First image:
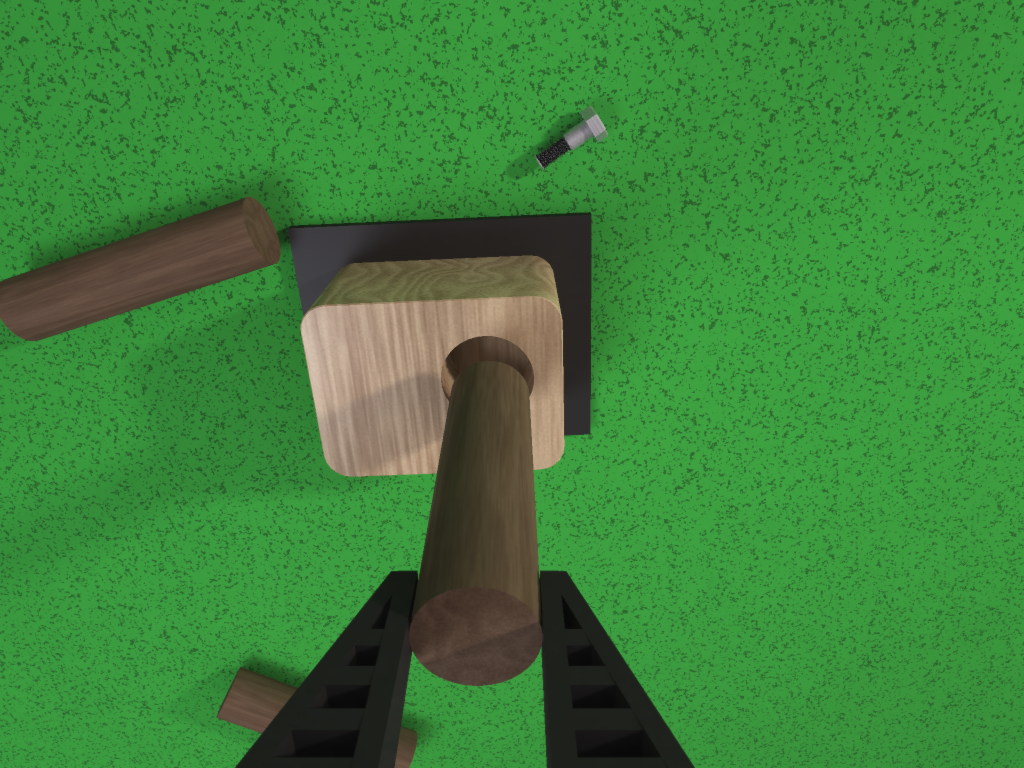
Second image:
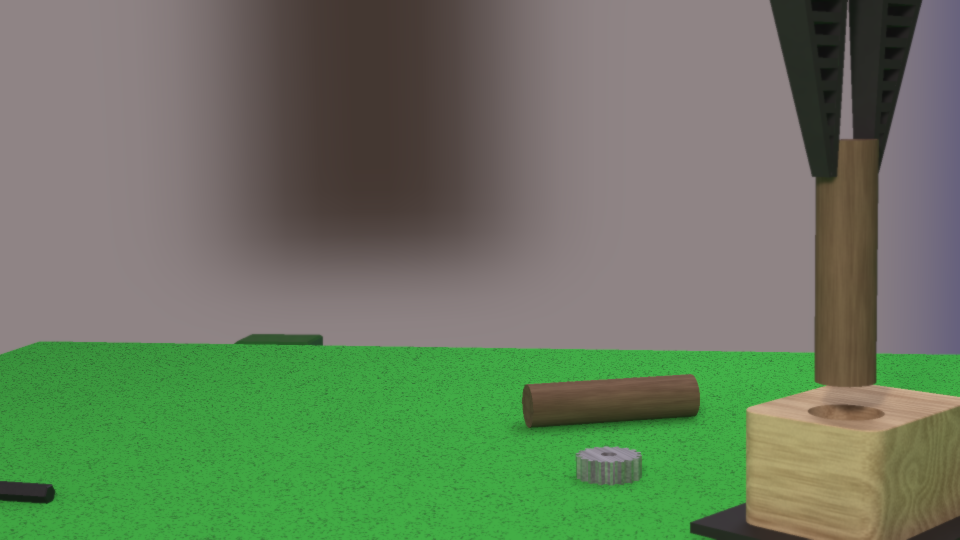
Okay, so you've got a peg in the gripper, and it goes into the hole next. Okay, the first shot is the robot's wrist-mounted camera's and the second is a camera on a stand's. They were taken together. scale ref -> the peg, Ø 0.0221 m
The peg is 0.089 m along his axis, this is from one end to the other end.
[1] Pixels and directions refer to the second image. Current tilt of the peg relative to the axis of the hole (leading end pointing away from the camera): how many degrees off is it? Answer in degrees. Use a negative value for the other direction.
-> 0

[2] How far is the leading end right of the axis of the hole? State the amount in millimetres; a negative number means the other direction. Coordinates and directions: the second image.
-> -0.4

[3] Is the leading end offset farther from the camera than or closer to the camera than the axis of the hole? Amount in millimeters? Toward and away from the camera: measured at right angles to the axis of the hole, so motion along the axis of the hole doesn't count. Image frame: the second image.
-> 1.0 mm closer

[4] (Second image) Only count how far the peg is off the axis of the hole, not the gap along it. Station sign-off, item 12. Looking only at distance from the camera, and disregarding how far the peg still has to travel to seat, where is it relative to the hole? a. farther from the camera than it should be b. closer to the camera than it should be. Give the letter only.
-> b
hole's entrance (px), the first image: x=487, y=379
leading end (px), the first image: x=490, y=396
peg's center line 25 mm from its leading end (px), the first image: x=487, y=442
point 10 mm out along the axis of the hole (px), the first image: x=486, y=394
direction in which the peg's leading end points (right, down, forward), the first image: [0.00, -0.43, 0.90]
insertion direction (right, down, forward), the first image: [0.00, -0.43, 0.90]
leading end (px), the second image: x=845, y=381
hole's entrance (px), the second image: x=845, y=412
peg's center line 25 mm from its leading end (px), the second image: x=845, y=314
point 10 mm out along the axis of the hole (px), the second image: x=846, y=385
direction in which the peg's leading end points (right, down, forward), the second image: [0.02, 0.99, 0.11]
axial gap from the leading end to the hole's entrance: 11.8 mm
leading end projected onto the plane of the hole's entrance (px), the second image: x=844, y=412
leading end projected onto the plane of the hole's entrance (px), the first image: x=491, y=378

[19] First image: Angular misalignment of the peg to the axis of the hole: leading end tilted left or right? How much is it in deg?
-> 0°
